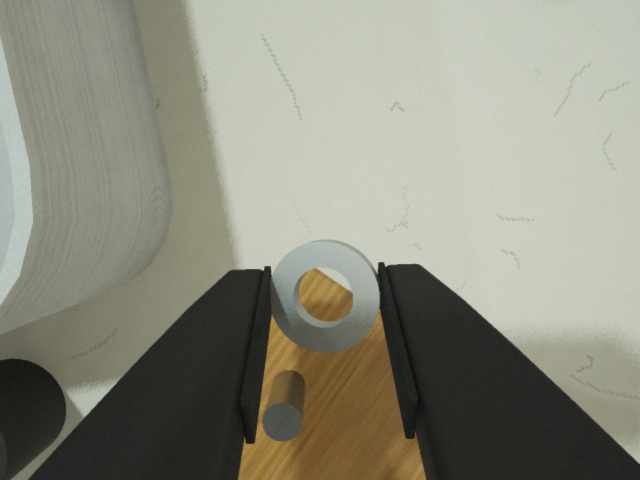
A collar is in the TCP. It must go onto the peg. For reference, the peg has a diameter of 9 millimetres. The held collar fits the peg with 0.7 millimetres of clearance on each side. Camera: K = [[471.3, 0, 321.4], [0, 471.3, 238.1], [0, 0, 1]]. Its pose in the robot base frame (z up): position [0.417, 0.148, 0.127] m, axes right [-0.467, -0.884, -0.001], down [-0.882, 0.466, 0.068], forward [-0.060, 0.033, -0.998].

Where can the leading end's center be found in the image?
[327, 293]
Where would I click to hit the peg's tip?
[282, 422]
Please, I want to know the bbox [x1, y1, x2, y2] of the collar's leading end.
[275, 239, 381, 345]
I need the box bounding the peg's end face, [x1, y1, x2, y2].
[262, 402, 302, 441]
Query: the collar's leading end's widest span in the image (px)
108
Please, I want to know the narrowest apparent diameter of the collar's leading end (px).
104
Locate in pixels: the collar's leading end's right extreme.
[381, 302]
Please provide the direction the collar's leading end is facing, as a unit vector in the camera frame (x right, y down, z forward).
[0.20, -0.08, 0.98]
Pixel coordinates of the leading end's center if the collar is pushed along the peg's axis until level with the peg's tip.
[326, 277]
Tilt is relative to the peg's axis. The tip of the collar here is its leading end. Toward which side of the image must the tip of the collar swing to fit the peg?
Left
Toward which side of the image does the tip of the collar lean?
Right
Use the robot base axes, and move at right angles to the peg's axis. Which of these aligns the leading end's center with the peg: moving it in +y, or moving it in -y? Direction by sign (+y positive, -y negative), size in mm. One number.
24.0
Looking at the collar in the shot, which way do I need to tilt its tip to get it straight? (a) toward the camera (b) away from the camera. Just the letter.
b
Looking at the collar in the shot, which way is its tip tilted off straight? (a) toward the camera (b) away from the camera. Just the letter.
a
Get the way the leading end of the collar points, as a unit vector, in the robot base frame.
[-0.08, -0.18, -0.98]
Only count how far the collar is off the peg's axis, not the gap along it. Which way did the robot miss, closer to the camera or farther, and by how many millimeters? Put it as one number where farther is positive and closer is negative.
-33.7 mm
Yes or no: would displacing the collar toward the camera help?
No
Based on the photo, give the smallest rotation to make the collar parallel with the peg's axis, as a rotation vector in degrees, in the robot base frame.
[11, -4, 0]
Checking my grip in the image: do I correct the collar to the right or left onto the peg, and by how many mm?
Left, 5.7 mm
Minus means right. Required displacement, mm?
5.7 mm
